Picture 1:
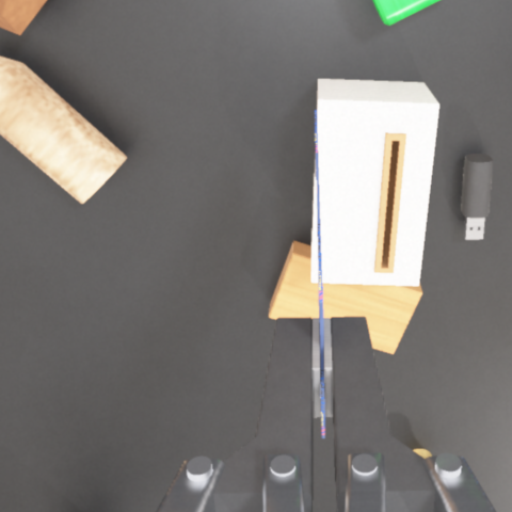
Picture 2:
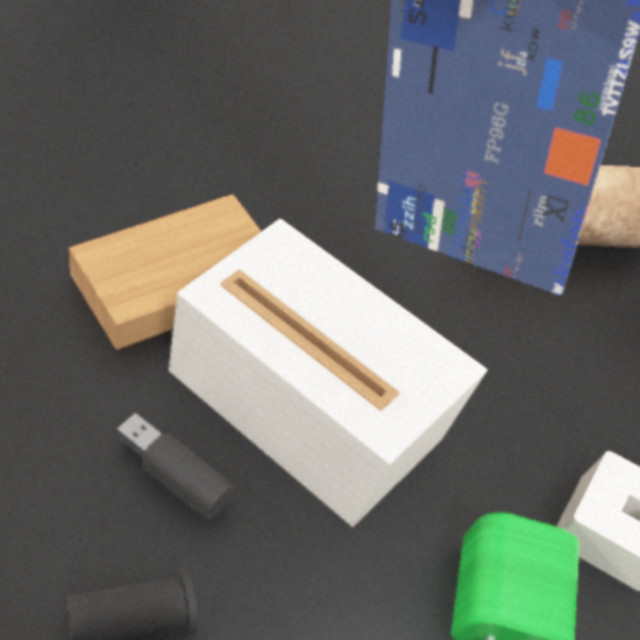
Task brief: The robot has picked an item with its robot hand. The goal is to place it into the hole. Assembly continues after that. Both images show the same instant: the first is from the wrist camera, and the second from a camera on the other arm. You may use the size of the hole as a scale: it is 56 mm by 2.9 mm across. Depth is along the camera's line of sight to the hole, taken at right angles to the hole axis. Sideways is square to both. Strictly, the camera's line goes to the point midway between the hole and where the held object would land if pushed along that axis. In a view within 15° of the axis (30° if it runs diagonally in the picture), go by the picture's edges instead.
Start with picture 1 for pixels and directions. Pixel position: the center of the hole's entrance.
(390, 207)
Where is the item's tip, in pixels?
(317, 177)
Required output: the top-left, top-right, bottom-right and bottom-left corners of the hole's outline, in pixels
(392, 140), (399, 141), (388, 268), (381, 268)
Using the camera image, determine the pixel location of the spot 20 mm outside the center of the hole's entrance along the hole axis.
(395, 228)
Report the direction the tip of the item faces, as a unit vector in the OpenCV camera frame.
[-0.01, -0.61, 0.79]
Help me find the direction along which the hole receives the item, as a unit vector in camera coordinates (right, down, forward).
[0.00, -0.39, 0.92]
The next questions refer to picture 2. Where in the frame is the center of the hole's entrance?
(307, 334)
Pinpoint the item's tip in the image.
(463, 259)
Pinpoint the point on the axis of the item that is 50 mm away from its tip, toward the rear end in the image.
(496, 69)
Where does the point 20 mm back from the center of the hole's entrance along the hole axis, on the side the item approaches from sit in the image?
(323, 285)
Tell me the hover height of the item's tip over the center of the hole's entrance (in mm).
25.5 mm
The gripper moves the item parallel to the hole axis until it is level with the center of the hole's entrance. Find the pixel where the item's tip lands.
(430, 323)
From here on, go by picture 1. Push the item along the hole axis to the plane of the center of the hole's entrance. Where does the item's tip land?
(316, 154)
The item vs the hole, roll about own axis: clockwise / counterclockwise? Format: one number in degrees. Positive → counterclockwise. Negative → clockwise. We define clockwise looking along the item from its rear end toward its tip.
+3
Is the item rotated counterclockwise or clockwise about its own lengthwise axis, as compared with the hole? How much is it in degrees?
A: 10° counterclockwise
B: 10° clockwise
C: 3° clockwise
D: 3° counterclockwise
D
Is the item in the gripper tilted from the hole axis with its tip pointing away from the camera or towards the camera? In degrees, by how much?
towards, 15°
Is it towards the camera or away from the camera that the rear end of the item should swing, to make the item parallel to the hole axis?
towards
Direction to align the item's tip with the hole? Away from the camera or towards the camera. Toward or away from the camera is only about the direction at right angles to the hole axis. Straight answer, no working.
away
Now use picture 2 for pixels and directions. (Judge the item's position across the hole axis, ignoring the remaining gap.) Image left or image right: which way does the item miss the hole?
Image right
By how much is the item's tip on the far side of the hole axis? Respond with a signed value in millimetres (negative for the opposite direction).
+20.7
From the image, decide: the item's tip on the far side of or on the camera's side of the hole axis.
far side
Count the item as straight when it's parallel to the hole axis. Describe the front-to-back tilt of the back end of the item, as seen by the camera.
Leaning away from the camera
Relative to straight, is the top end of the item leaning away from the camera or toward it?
It leans 4 degrees away from the camera.
